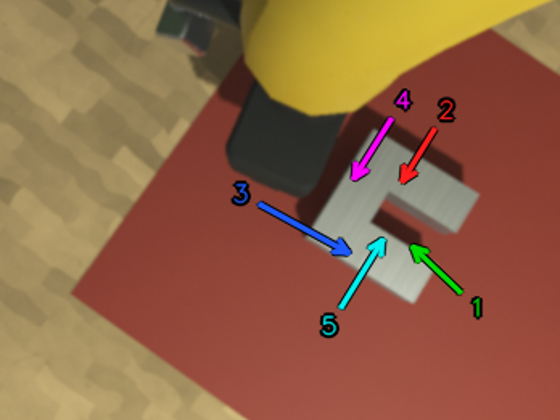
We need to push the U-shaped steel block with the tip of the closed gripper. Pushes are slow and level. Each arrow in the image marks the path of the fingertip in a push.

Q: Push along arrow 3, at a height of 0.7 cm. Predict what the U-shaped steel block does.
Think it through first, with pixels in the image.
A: The push goes from (260, 204) to (347, 252).
In the image, it goes mostly right.
The center of mass is at (384, 214).
The push's line passes below the center of mass.
Pushing right, below the center of mass, turns it counterclockwise.
Answer: It slides, and turns counterclockwise by about 25° (seen from above).
